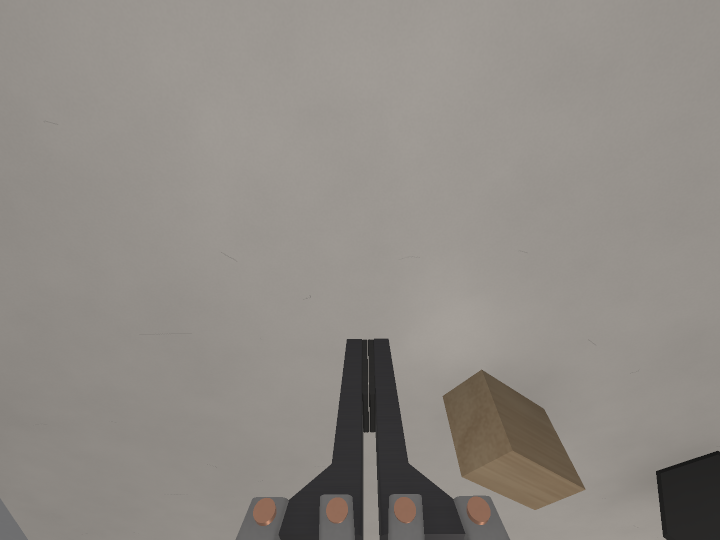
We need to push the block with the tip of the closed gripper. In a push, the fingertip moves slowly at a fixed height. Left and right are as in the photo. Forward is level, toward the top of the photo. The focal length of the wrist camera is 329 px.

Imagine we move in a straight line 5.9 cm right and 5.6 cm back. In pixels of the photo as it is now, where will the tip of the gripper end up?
(496, 445)

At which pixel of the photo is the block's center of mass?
(507, 438)

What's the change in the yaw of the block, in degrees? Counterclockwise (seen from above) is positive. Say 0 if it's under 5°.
0

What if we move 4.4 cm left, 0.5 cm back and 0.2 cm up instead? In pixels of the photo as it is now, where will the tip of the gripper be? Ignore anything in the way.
(247, 373)

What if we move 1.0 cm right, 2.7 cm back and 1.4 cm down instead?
(388, 377)

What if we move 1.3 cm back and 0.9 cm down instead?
(367, 365)

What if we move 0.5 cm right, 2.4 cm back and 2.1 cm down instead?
(378, 359)

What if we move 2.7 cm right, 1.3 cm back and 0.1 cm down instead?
(438, 379)

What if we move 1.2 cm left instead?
(333, 358)
